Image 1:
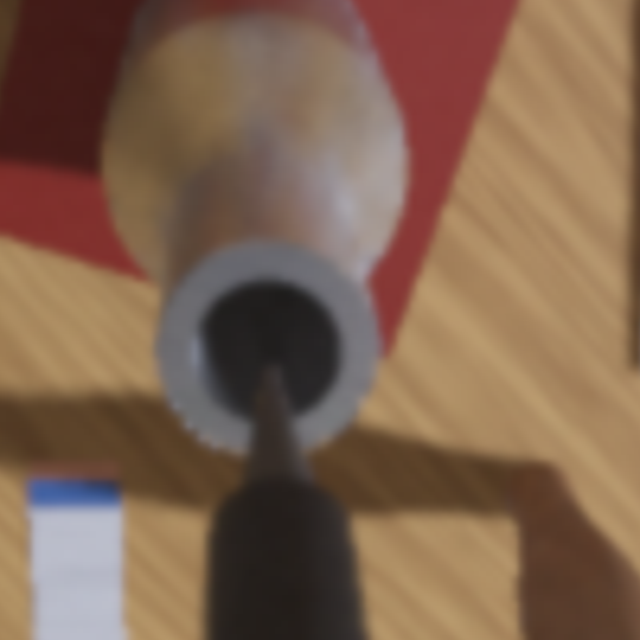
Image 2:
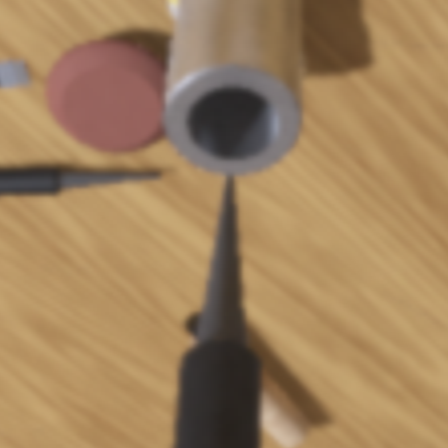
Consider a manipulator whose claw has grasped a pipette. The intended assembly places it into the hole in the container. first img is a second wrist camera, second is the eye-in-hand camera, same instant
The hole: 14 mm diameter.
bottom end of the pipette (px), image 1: (270, 373)
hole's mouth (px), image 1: (267, 353)
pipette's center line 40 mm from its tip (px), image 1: (281, 567)
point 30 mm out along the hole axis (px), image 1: (276, 475)
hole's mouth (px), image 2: (232, 124)
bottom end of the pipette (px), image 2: (230, 178)
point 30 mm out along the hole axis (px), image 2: (224, 262)
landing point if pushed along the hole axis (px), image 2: (232, 133)
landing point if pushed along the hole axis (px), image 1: (267, 335)

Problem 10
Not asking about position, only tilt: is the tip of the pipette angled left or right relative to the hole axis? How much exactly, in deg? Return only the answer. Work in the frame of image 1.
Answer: 0°

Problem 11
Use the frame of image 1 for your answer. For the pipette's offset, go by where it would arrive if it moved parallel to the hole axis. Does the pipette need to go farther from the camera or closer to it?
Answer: Farther from the camera, by 2 mm.
